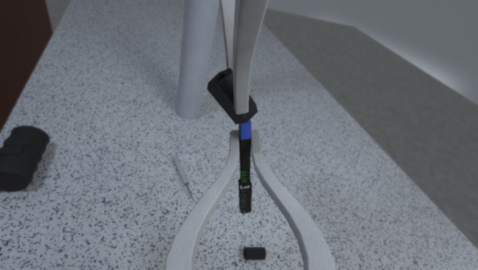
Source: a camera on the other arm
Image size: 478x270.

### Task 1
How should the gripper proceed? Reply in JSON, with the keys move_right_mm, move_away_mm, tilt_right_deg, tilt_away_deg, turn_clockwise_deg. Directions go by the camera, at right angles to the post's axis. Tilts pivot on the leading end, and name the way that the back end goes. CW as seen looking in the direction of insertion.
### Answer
{"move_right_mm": -0.8, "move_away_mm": 3.5, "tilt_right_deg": 32, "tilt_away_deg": -6, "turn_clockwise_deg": 25}
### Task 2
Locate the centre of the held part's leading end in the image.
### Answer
(246, 114)
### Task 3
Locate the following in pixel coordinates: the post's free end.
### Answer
(244, 120)
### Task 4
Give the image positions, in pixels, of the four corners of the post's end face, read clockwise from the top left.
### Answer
(238, 117), (249, 115), (251, 122), (240, 124)
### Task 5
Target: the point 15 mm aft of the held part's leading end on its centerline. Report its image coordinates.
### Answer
(230, 93)
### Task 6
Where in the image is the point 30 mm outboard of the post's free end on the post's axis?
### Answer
(244, 73)
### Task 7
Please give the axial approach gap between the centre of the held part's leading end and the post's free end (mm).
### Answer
6.9
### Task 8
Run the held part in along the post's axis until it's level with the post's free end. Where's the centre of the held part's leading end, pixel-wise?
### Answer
(246, 124)
